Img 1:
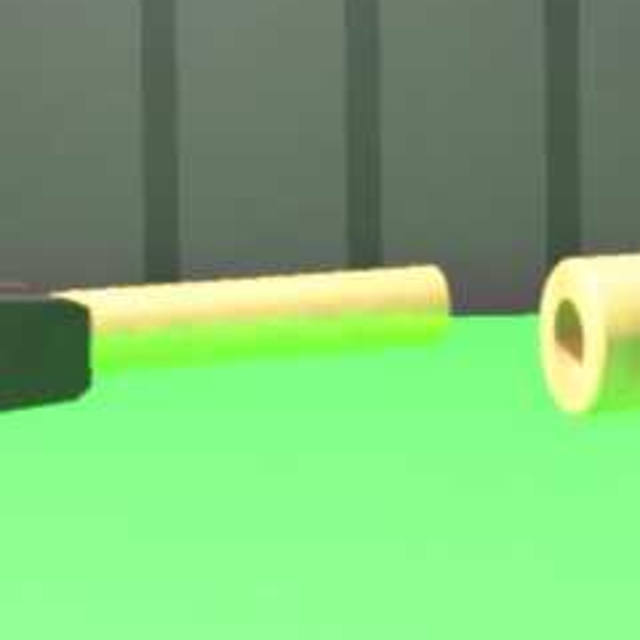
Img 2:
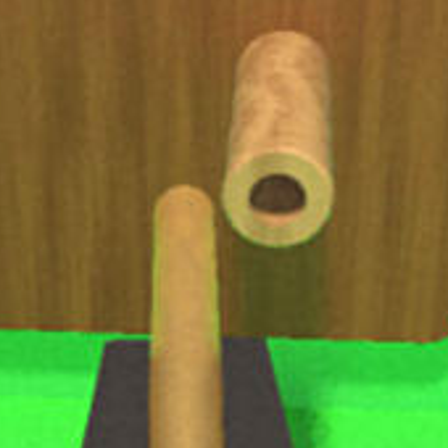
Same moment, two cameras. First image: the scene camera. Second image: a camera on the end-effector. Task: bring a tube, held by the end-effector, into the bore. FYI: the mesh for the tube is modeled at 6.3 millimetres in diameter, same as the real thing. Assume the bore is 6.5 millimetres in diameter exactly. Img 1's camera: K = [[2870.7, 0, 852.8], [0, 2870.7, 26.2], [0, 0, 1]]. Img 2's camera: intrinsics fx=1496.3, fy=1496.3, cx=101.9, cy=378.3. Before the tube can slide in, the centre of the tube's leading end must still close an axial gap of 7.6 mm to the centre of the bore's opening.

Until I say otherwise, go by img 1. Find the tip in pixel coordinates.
(433, 306)
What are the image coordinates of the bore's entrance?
(568, 338)
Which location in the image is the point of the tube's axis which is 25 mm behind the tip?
(130, 330)
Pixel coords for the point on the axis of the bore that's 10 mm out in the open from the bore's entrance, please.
(448, 347)
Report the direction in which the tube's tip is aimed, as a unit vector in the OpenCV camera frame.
[0.84, -0.02, 0.54]
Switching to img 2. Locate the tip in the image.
(184, 212)
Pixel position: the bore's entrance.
(277, 199)
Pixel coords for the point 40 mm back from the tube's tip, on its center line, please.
(186, 427)
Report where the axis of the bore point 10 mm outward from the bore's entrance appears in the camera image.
(275, 242)
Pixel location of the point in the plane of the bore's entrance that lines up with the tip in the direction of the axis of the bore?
(188, 181)
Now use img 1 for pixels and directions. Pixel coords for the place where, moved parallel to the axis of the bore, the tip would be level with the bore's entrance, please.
(521, 300)
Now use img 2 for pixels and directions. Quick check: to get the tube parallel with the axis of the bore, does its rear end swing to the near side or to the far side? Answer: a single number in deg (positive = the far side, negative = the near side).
0
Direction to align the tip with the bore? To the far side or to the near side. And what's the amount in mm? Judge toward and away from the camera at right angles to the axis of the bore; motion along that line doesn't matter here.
Far side, 1.3 mm
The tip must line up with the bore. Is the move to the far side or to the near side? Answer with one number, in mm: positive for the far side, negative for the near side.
1.3
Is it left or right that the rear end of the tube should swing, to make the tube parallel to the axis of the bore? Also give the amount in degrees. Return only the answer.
Left, 4 degrees
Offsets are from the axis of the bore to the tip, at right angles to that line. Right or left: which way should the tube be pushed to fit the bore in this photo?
It should be pushed to the right.
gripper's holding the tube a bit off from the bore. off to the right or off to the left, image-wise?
to the left
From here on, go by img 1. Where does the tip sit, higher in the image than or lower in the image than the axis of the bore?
Higher
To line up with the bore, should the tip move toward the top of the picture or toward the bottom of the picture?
Down
